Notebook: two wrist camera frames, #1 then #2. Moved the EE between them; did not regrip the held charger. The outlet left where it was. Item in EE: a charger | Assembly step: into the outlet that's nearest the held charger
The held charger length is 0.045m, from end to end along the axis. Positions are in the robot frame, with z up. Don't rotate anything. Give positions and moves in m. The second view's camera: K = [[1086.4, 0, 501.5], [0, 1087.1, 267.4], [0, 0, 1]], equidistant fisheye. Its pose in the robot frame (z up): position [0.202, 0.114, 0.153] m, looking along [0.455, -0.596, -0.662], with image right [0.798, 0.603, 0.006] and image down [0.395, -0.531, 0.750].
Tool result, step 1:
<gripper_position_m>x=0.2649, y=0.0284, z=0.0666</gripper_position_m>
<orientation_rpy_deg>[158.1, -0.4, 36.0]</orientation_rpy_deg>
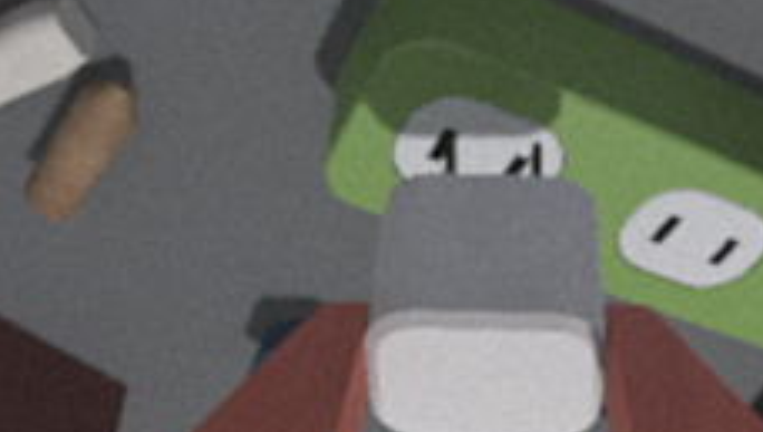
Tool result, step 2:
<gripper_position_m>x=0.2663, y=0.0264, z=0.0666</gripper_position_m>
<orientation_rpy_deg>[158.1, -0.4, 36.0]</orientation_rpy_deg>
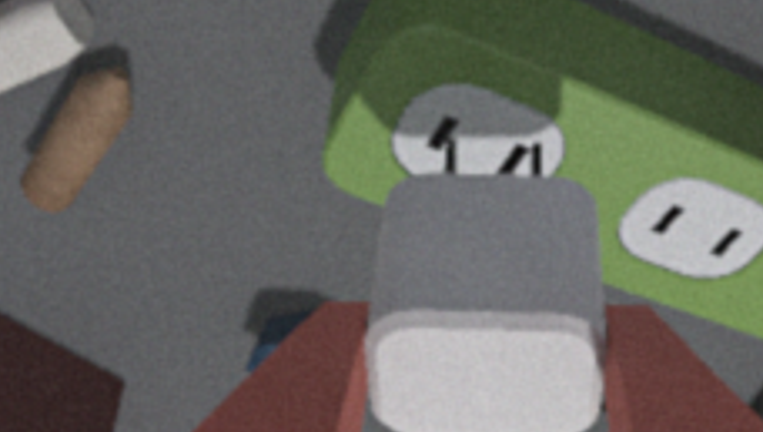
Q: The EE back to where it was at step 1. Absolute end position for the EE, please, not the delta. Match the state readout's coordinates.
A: x=0.2649, y=0.0284, z=0.0666
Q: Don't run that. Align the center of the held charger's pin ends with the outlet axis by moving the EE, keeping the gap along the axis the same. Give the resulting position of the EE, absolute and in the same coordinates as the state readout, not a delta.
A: x=0.2677, y=0.0204, z=0.0666
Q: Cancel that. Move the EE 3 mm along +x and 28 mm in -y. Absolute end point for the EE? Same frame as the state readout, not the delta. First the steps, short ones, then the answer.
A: Now at x=0.2663, y=0.0264, z=0.0666
Move by x=0.0030, y=-0.0280, z=0.0000
x: 0.2663 + 0.0030 = 0.2693
y: 0.0264 - 0.0280 = -0.0016
z: 0.0666 + 0.0000 = 0.0666
=> x=0.2693, y=-0.0016, z=0.0666
